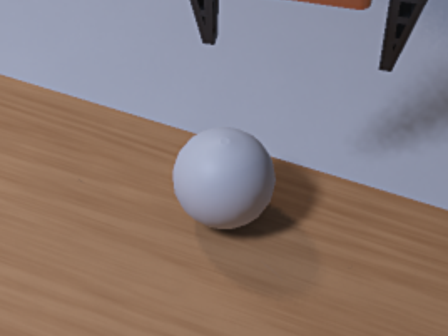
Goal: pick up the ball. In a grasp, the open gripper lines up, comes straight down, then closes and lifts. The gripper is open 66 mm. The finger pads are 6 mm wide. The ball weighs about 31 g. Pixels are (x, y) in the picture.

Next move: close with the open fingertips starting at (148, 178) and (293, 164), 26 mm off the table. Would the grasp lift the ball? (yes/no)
yes
